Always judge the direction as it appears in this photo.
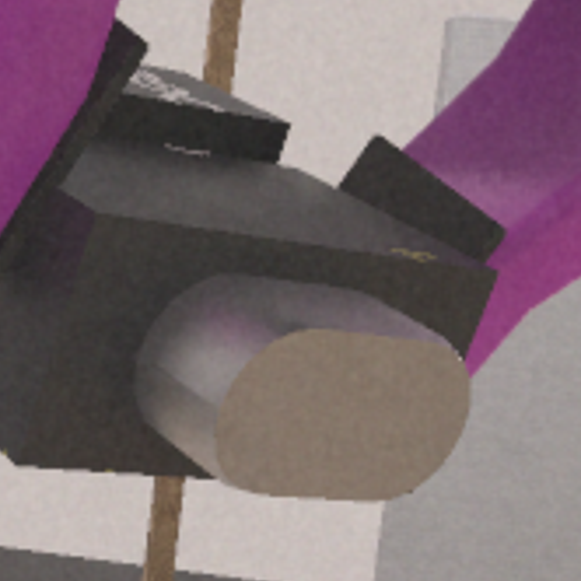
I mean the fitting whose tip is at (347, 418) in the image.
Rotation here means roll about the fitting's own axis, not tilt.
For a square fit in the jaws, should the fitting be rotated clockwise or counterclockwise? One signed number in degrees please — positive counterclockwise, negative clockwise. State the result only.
-13
